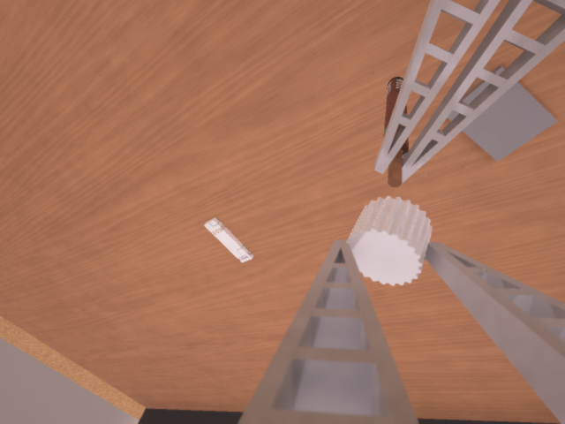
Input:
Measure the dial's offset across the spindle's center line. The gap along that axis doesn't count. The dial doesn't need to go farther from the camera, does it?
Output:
No, it doesn't.

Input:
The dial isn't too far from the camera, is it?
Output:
Yes, it is.

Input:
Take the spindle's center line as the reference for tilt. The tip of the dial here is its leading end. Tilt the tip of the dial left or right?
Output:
Left
